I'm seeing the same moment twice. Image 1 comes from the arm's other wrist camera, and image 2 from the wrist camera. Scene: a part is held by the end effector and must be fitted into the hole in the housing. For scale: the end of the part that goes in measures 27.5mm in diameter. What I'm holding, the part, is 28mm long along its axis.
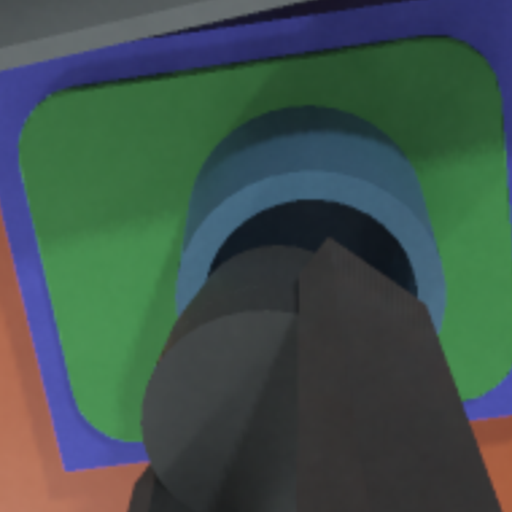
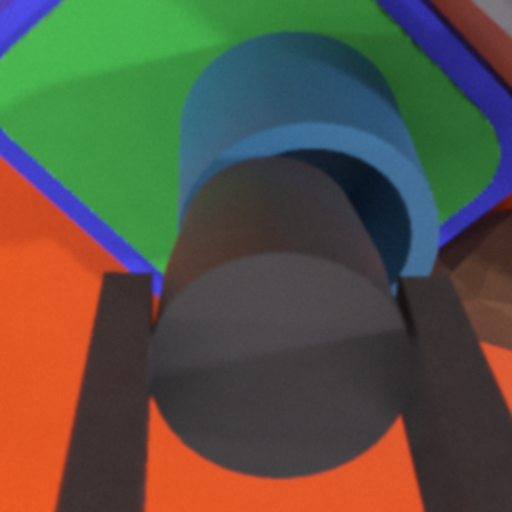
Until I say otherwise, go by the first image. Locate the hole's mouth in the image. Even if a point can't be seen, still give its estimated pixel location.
(310, 301)

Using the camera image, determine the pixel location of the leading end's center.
(279, 328)

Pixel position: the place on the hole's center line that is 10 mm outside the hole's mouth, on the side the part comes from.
(312, 332)

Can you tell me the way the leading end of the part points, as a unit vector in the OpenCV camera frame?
[0.05, -0.46, 0.89]

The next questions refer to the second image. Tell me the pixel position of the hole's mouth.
(308, 239)

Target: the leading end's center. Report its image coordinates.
(269, 234)

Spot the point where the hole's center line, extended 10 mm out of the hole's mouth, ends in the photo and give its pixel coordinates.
(316, 285)

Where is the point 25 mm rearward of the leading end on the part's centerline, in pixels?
(278, 353)

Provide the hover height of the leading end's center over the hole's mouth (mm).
0.8 mm

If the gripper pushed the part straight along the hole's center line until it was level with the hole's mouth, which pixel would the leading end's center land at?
(269, 231)

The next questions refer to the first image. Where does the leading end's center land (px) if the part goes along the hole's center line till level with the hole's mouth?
(279, 326)

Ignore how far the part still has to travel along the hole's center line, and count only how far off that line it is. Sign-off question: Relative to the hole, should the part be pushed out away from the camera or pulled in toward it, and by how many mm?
In toward the camera, 3.4 mm

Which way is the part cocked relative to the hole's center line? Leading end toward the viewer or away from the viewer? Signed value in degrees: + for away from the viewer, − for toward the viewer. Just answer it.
0

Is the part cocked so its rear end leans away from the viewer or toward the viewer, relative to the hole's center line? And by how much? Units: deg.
0°

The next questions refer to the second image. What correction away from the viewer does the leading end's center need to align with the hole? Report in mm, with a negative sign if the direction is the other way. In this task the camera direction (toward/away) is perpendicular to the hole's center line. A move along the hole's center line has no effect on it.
2.1

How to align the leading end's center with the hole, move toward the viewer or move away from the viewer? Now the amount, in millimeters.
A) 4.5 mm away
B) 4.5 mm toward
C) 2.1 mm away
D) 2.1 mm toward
C
